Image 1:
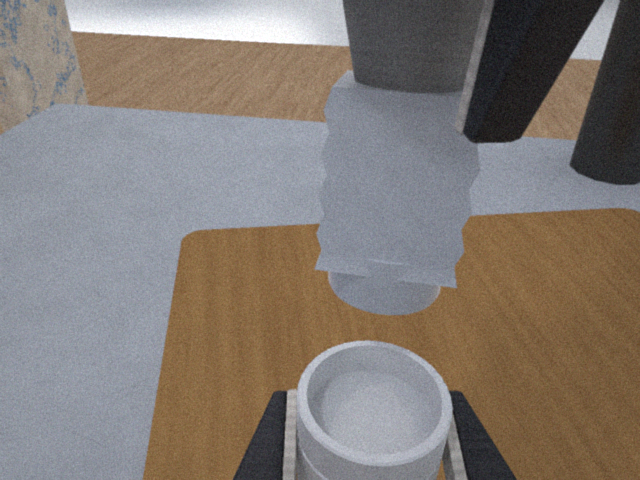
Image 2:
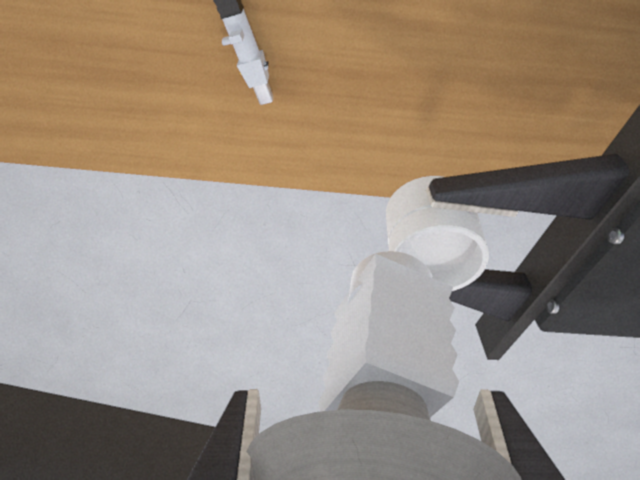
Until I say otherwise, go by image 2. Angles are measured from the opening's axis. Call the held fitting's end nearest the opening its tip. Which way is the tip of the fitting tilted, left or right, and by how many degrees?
Right, 6 degrees

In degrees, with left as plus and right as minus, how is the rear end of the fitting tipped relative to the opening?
+6°

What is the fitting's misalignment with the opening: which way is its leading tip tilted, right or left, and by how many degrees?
Right, 6 degrees

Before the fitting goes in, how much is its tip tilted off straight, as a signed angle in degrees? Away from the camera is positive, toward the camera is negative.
+5°

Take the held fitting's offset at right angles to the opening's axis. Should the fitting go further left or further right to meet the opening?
right

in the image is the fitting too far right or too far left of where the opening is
too far left

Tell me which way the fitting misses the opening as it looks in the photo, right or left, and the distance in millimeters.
Left, 13.3 millimeters

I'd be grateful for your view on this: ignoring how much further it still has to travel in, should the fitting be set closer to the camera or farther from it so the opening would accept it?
farther
